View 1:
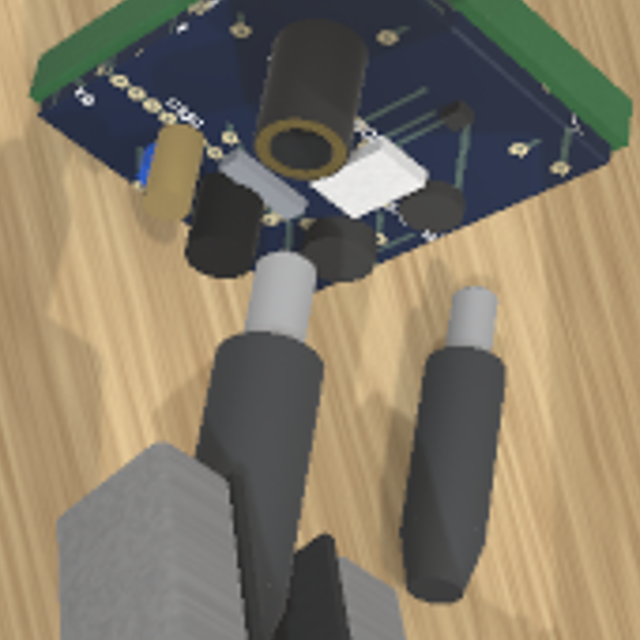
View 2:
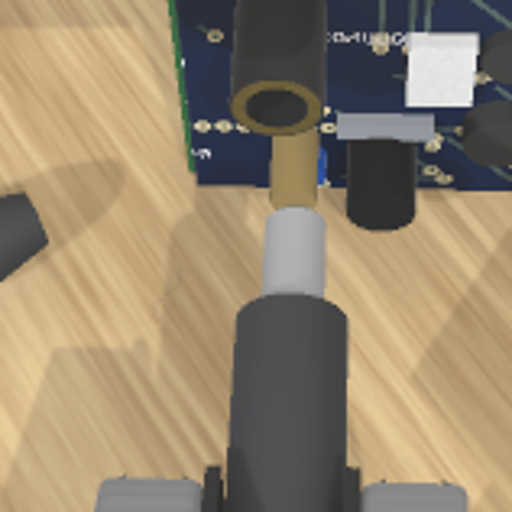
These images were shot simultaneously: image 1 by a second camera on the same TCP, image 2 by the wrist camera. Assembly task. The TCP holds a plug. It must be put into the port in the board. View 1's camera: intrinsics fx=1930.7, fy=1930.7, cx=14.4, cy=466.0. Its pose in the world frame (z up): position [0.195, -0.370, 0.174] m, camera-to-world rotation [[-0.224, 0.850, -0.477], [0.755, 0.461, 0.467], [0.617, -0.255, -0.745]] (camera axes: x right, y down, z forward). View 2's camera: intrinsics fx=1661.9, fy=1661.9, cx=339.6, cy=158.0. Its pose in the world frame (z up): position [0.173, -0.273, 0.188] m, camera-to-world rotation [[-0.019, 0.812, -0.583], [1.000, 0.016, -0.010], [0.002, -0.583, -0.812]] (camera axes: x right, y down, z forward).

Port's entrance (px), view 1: (301, 149)
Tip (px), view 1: (287, 263)
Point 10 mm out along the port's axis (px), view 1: (283, 235)
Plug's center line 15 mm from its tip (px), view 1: (262, 401)
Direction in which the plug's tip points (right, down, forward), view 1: [0.21, -0.85, 0.49]
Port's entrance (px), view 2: (276, 108)
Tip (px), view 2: (296, 217)
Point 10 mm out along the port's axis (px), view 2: (272, 196)
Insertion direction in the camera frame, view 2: [0.02, -0.81, 0.58]
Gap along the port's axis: 11.3 mm
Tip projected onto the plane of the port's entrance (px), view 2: (300, 117)
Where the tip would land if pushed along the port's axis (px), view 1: (306, 167)
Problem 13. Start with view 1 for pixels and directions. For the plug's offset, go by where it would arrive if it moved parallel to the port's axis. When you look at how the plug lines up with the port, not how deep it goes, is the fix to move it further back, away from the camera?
No
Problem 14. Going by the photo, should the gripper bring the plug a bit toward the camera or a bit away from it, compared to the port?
A bit toward the camera, 2.4 mm.
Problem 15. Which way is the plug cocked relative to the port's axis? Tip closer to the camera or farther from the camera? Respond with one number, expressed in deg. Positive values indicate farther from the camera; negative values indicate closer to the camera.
1
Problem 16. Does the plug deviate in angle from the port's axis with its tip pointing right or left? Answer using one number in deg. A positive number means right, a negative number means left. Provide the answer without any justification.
-1
